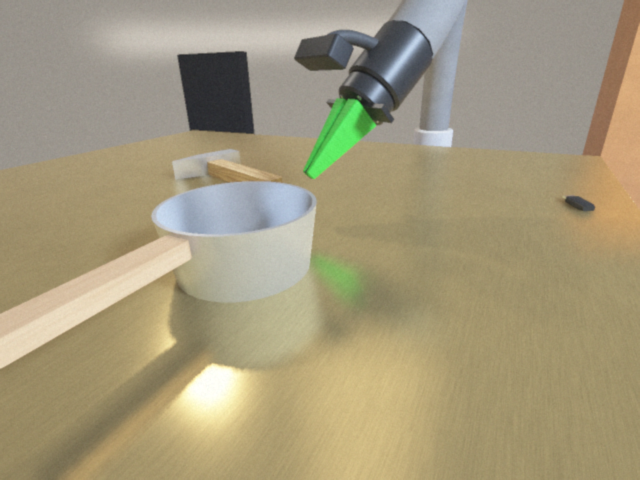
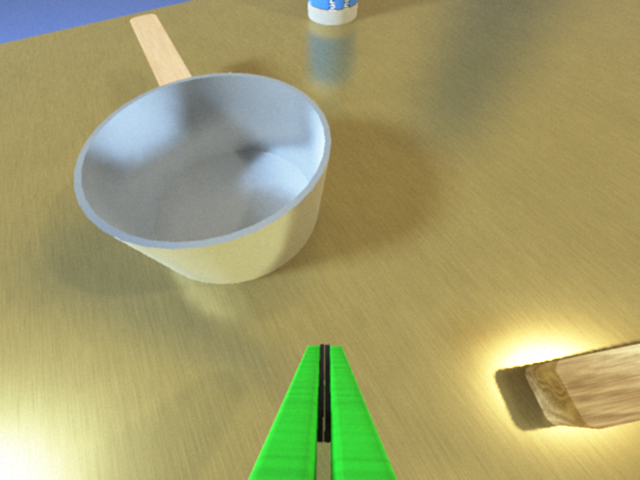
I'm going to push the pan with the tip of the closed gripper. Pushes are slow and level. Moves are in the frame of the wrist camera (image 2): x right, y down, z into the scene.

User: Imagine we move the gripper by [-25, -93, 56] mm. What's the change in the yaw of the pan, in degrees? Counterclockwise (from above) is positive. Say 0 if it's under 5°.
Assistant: 21

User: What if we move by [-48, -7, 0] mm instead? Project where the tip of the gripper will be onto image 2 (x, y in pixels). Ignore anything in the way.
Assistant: [195, 339]

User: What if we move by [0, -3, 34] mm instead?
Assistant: [323, 322]
